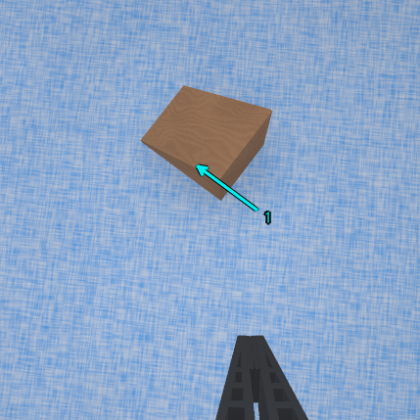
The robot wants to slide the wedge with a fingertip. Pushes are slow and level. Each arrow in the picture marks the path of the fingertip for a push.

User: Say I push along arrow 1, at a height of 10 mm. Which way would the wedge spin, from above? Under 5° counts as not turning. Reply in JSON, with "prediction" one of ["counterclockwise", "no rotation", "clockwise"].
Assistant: {"prediction": "clockwise"}
